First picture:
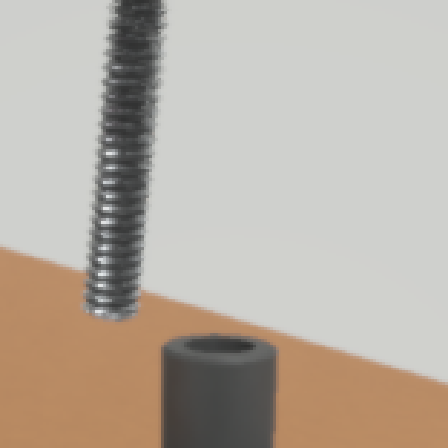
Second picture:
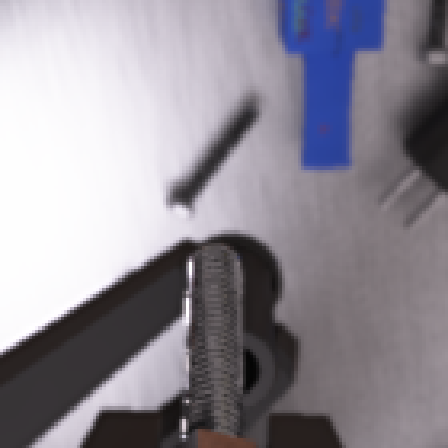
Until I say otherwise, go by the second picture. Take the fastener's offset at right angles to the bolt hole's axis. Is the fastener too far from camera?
No

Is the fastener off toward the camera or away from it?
toward

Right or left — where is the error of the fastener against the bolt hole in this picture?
Left

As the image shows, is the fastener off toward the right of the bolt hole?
No

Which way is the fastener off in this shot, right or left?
It's off to the left.

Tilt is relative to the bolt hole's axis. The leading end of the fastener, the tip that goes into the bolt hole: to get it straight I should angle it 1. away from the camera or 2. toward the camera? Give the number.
1

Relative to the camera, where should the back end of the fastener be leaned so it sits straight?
Toward the camera
